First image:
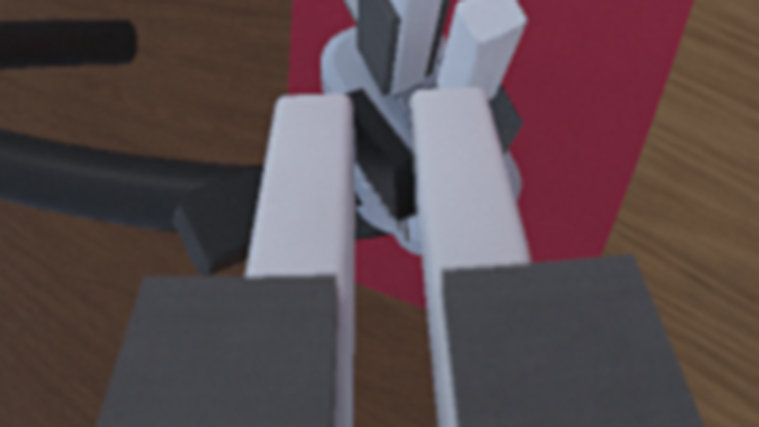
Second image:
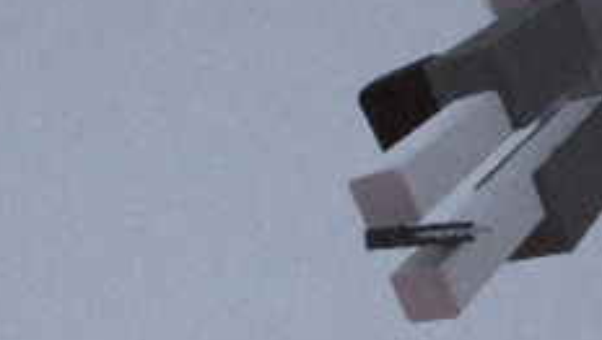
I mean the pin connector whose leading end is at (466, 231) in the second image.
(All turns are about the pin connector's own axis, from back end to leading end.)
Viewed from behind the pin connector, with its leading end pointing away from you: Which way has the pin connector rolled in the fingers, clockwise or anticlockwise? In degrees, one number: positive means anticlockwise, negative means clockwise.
23.1
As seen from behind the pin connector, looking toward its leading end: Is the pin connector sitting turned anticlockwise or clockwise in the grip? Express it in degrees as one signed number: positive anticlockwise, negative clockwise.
23.1
